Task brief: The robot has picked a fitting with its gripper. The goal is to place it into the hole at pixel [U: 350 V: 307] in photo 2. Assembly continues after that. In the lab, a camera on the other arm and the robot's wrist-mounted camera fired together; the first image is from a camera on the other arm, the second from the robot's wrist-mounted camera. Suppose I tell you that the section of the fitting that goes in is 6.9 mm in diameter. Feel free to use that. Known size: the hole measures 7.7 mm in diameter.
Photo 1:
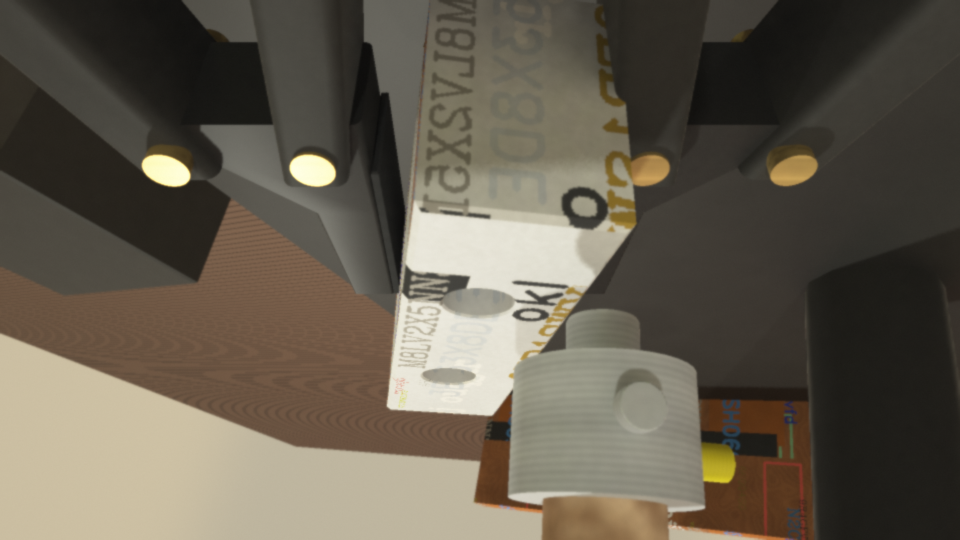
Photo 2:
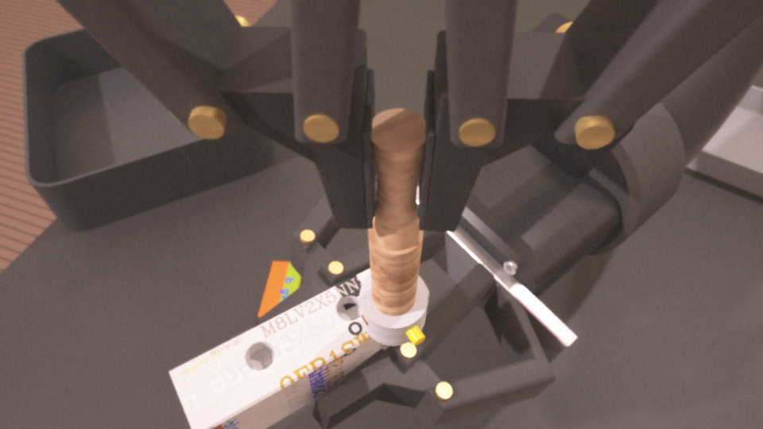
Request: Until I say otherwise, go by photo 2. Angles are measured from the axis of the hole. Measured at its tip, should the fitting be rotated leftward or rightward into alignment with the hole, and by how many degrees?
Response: Leftward, 3°
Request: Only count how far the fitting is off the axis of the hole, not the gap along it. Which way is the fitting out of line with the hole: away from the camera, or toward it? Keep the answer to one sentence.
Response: It is out of line toward the camera.
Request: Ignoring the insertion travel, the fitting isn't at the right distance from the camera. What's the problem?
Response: It's too close to the camera.
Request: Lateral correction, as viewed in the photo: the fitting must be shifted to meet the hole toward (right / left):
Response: Left
